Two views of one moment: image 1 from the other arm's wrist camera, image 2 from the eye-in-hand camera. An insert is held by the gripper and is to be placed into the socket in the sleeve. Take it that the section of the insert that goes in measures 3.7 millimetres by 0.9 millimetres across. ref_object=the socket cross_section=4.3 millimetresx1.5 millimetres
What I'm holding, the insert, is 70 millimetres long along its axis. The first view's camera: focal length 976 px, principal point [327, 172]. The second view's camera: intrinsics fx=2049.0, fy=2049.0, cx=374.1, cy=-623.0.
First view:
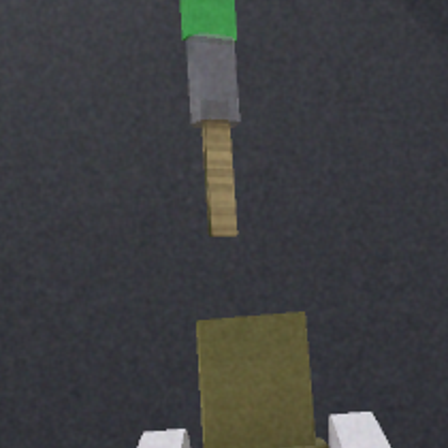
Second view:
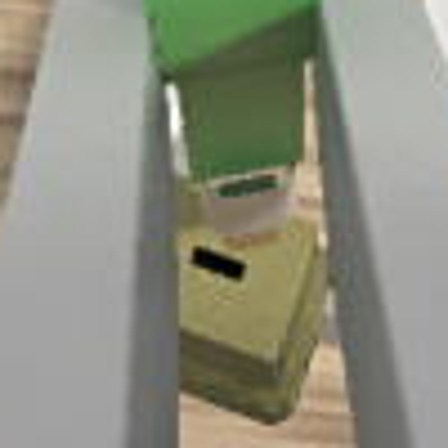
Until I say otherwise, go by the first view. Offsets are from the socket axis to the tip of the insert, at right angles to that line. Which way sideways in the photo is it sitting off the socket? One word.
left
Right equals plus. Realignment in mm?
2.7 mm
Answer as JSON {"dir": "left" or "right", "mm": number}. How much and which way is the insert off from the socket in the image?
{"dir": "left", "mm": 2.7}
